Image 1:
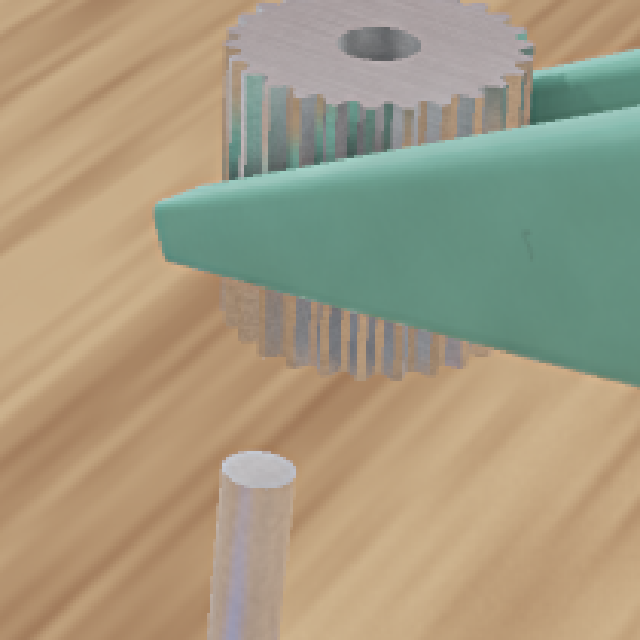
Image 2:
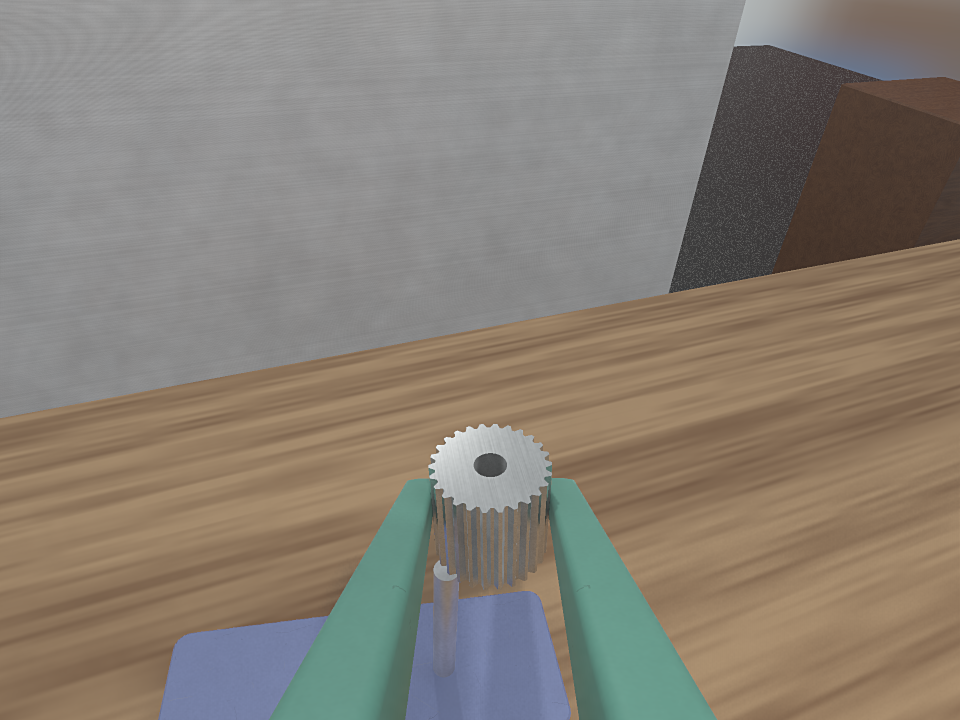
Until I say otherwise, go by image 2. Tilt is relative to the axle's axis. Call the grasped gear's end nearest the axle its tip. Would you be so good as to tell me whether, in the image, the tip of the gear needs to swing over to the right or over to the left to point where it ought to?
It needs to swing 4° over to the left.
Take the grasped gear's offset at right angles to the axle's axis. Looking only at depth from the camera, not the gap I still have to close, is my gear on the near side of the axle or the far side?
It's on the near side.
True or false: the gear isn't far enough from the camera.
True
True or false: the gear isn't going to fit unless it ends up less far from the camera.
False
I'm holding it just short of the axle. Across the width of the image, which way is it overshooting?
To the right.
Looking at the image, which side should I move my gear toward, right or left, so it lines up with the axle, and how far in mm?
Left, 9.0 mm
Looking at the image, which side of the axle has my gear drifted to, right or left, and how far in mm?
Right, 9.0 mm
